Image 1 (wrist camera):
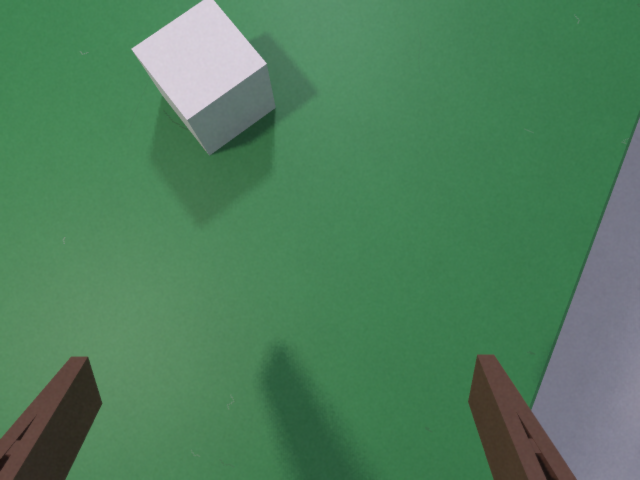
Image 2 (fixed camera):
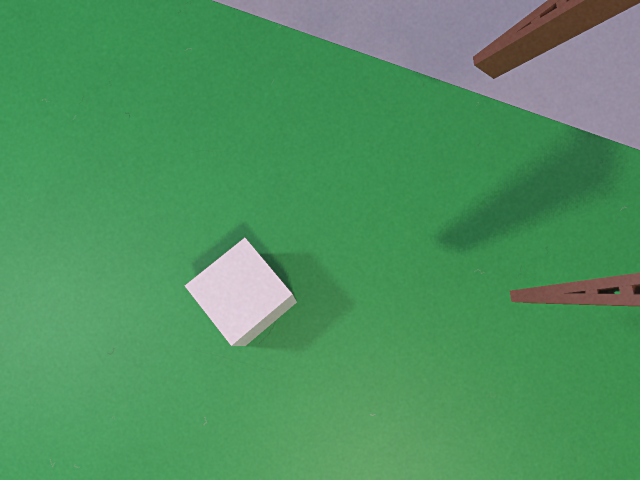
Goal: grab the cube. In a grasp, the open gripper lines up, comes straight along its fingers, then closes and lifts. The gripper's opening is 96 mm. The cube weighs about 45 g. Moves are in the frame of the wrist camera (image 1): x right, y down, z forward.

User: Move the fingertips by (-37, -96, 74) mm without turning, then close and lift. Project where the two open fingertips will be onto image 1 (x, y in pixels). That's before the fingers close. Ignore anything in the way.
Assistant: (86, 92) and (324, 90)

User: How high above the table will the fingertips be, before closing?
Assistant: 23 mm

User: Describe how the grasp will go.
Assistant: It's held firmly, and lifts cleanly.

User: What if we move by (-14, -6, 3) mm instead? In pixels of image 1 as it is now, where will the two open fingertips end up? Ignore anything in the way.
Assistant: (47, 353) and (413, 351)

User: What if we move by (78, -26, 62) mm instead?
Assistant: (375, 265) and (629, 264)

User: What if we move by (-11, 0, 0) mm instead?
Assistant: (51, 380) and (428, 379)
